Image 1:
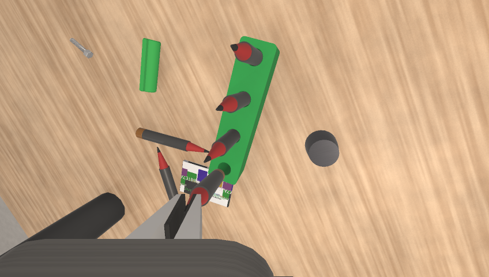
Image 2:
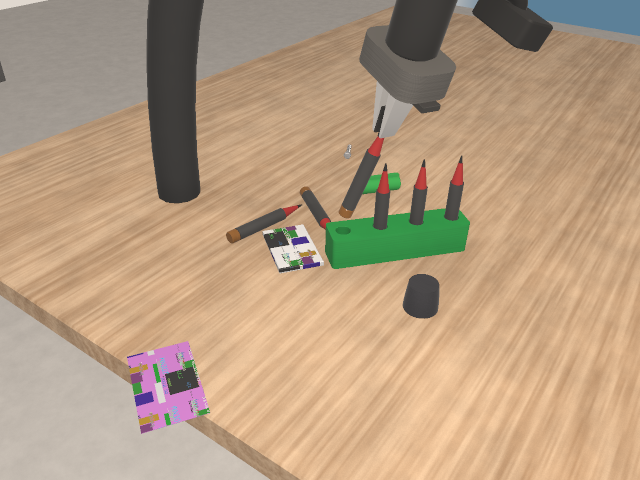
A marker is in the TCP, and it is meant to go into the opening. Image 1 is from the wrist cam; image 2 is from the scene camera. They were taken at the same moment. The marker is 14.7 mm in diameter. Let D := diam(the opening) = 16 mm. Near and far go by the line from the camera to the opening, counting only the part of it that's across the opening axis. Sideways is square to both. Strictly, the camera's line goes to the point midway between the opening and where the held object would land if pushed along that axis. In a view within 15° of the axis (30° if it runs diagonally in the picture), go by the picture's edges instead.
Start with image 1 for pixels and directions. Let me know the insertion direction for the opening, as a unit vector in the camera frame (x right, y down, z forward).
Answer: [0.25, -0.27, 0.93]

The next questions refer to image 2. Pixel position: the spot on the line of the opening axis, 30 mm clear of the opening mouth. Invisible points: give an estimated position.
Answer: (344, 206)

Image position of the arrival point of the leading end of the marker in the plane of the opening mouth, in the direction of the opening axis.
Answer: (343, 229)

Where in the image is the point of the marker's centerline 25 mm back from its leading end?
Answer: (353, 195)

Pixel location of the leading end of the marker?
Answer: (344, 214)

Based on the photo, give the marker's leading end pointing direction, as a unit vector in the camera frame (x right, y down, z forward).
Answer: [-0.34, 0.75, 0.56]

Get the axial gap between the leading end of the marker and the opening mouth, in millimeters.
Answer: 19 mm

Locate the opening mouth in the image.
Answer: (343, 230)

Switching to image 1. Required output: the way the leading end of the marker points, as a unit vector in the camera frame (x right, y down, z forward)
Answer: [0.06, -0.01, 1.00]

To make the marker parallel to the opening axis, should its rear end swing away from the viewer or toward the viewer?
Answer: Away

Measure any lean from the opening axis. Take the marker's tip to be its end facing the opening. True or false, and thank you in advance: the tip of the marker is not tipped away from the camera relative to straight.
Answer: False

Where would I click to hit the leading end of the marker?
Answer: (218, 175)

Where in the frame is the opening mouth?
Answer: (224, 169)

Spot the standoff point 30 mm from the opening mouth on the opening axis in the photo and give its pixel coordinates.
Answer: (214, 181)

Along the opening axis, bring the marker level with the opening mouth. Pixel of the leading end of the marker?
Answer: (224, 168)
